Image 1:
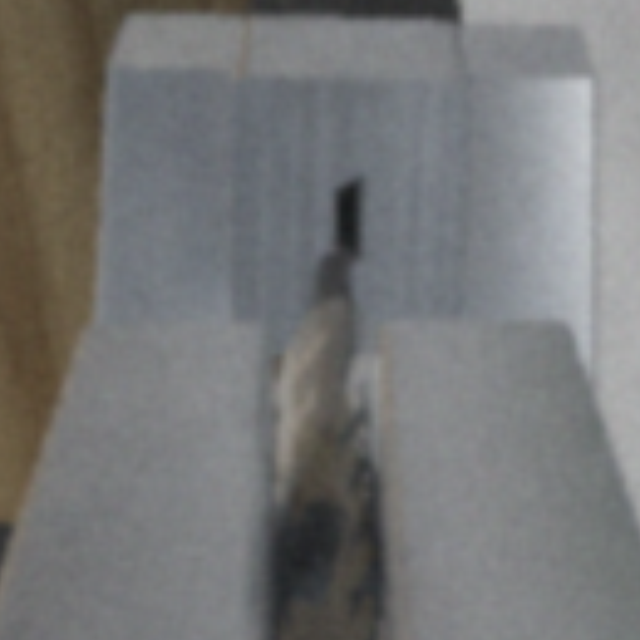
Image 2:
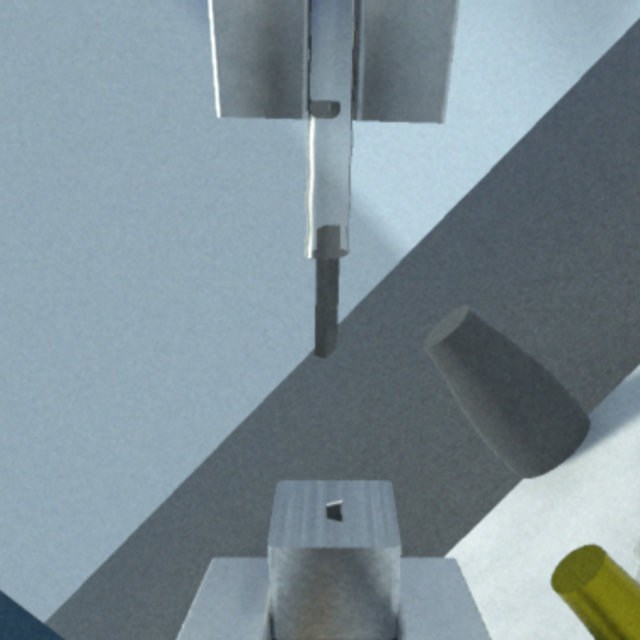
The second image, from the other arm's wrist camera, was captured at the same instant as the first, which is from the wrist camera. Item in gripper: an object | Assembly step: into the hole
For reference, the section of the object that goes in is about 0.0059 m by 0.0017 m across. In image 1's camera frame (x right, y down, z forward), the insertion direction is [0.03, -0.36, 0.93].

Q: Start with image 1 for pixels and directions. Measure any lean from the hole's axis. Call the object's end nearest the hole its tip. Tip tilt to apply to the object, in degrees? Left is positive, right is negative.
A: -2°

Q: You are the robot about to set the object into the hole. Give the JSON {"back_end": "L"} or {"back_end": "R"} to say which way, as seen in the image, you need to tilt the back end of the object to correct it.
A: {"back_end": "L"}

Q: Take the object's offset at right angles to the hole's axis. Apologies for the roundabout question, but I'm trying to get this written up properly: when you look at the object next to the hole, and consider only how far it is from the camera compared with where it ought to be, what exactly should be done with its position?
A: Move it farther from the camera

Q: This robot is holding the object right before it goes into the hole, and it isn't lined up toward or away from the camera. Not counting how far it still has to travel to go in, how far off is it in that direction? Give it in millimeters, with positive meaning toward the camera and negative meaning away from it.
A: +3.8 mm

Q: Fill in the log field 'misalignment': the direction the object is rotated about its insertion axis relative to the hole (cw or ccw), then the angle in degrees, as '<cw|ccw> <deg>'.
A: cw 13

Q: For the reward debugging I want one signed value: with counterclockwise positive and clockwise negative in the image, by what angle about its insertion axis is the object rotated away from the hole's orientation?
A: -13°

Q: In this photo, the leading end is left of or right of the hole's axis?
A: left

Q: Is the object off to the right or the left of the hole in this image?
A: The left

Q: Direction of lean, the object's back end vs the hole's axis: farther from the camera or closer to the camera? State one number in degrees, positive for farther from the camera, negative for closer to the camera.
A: 0
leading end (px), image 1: (325, 286)
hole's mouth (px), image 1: (347, 220)
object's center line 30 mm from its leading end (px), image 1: (328, 530)
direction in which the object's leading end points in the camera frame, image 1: [0.00, -0.36, 0.93]
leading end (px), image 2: (324, 352)
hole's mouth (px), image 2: (334, 510)
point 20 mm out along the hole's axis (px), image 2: (334, 360)
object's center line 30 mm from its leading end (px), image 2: (331, 87)
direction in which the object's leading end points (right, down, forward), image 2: [-0.03, 0.91, 0.41]
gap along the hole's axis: 20.0 mm
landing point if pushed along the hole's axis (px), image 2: (325, 499)
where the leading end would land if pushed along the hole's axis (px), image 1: (332, 168)

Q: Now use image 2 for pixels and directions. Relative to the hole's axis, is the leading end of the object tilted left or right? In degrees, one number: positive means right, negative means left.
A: -2

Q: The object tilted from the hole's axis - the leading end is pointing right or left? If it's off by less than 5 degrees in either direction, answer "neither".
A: neither
